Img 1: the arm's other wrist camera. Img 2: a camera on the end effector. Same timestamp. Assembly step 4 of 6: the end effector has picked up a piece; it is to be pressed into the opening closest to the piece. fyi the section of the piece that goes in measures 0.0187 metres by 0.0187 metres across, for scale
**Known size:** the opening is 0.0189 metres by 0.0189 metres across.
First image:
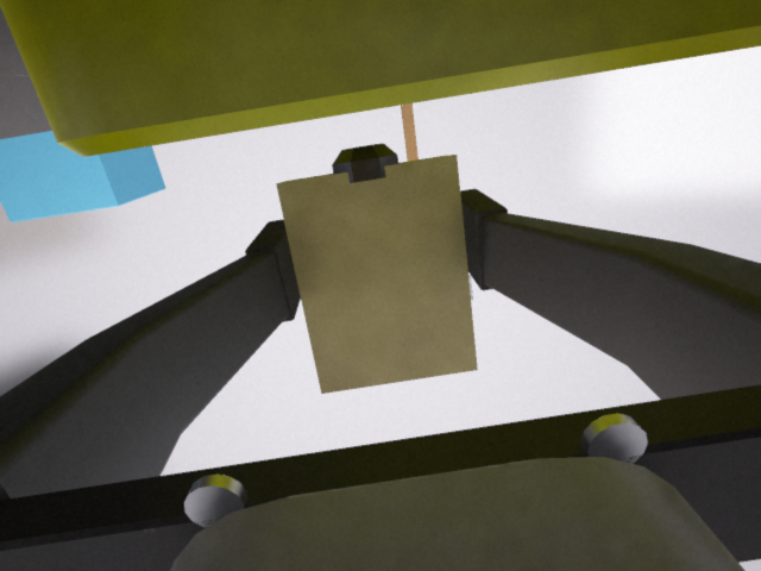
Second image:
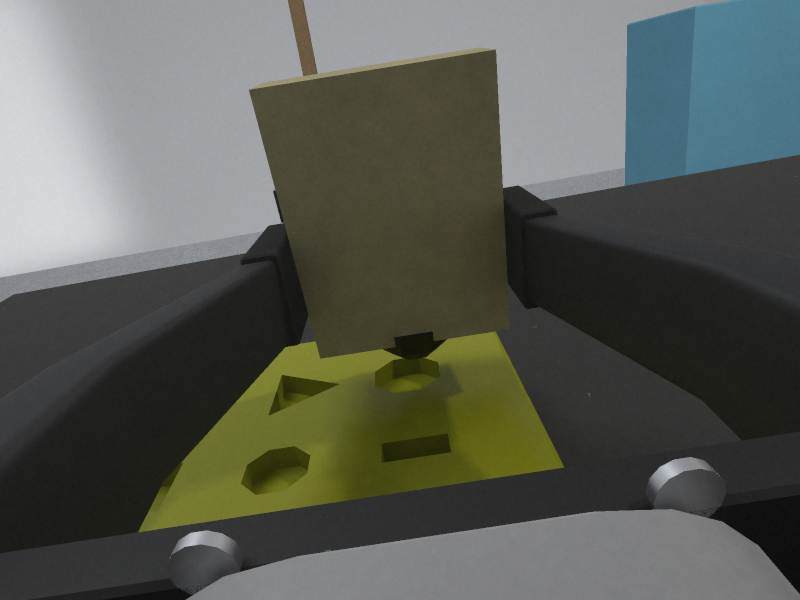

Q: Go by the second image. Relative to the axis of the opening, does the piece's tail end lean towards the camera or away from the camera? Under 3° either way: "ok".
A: towards
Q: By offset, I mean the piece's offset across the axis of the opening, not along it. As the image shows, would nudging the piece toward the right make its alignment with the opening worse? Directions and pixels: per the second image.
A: Yes
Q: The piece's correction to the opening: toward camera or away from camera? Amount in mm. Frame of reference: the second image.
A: Away from camera, 2 mm.
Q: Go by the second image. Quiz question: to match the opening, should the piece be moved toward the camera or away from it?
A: Away from it
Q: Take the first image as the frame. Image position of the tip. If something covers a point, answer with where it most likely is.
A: (362, 146)
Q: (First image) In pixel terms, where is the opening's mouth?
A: (369, 110)
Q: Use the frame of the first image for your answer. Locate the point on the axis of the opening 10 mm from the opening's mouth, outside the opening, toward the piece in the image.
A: (374, 147)
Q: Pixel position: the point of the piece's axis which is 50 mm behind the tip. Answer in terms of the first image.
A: (387, 308)
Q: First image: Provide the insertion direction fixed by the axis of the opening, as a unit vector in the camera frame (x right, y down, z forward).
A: [-0.15, -0.91, -0.38]
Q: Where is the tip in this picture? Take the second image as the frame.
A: (415, 346)
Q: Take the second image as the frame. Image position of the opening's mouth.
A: (407, 373)
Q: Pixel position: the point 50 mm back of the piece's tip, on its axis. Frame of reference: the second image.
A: (387, 169)
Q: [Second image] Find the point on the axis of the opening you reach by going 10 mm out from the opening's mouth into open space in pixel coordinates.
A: (402, 343)
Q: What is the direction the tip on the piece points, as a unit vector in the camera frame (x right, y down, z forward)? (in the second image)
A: [0.14, 0.87, 0.47]
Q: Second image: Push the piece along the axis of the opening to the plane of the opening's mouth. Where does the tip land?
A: (419, 374)
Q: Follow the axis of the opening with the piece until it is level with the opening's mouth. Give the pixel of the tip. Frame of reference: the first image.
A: (357, 112)
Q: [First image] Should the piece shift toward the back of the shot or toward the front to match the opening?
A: Toward the back
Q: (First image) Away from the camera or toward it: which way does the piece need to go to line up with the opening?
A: away
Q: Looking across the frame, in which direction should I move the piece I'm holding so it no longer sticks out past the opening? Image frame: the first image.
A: To the right.
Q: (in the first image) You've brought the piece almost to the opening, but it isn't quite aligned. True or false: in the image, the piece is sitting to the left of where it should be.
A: True
